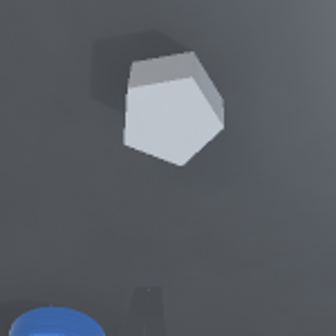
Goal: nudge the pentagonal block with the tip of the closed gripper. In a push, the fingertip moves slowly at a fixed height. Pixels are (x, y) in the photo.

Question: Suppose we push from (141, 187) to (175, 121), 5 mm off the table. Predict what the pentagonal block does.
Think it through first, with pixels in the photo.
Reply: In the photo, it goes mostly up.
The center of mass is at (171, 107). Projected to the push's height, it's at (171, 100).
The push's line passes right of the center of mass.
Pushing up, right of the center of mass, turns it counterclockwise.
Answer: It slides, and turns counterclockwise by about 20° (seen from above).
